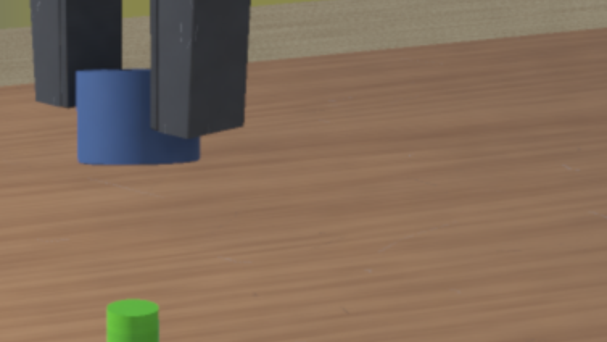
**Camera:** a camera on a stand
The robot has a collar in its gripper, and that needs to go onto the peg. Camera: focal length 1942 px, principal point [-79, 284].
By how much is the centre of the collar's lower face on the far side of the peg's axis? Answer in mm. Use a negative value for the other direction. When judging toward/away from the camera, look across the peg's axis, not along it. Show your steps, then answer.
Lower end at [138, 161], peg at [132, 307]
Gap along the axis ≈ 32.2 mm
Pushed straight on, it lands at [140, 309]
Its miss has a component of 2.3 px closer to the camera
Scale that way ≈ 1.54 px/mm
Offset = 2.3 / 1.54 = 1.5 mm
Answer: -1.5
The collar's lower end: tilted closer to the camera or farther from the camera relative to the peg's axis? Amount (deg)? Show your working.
If it were straight, the collar would be seen about 75° from end-on
It's seen about 86° from end-on
Its top leans 86 - 75 = 11° farther from the camera, so its lower end points closer to the camera
Answer: 11° closer
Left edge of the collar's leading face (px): [77, 162]
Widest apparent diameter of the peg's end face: 52 px
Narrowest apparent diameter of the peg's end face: 17 px
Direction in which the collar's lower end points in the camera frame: [0.03, 0.99, 0.13]
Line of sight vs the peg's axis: 71°
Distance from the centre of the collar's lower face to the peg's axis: 2.1 mm
